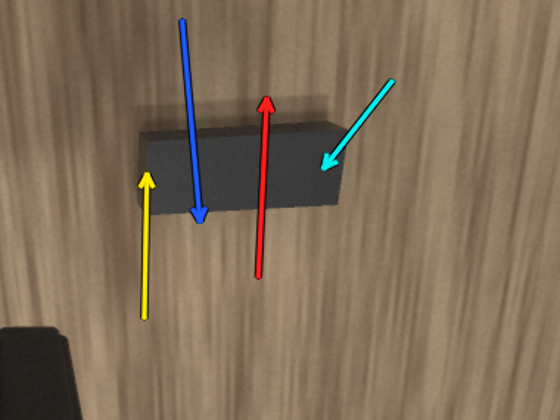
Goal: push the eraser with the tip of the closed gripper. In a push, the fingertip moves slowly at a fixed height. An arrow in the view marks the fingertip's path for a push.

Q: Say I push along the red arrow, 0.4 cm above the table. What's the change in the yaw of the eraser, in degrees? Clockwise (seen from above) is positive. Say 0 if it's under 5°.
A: -51

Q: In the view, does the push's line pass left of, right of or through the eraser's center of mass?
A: Right of it

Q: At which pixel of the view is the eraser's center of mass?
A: [236, 168]
